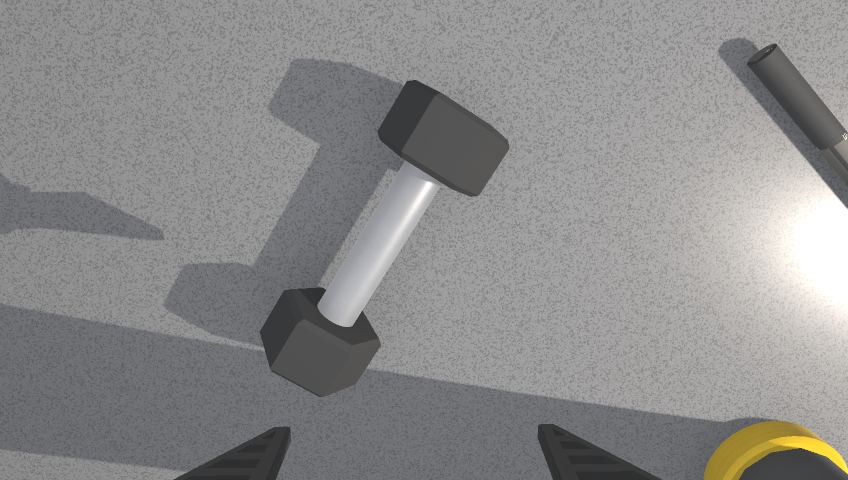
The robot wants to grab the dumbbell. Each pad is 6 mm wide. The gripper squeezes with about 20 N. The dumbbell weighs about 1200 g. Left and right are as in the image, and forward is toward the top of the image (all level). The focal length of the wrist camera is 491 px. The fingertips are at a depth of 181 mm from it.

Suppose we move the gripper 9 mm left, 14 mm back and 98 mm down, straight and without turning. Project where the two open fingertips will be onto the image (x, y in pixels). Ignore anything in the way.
(320, 348) and (480, 346)

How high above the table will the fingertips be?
42 mm

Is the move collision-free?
No
